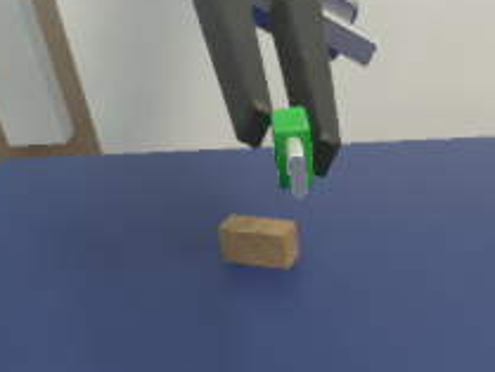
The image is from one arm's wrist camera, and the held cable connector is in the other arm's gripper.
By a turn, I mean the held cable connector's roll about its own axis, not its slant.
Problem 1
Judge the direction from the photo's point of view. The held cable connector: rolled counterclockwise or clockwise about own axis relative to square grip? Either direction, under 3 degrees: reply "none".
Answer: Counterclockwise
